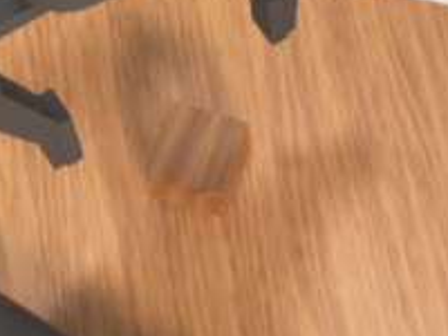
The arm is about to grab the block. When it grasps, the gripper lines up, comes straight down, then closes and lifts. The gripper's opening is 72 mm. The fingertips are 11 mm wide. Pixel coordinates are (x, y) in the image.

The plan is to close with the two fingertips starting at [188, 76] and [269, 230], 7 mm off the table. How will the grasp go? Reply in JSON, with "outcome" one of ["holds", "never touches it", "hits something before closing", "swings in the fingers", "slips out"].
{"outcome": "slips out"}
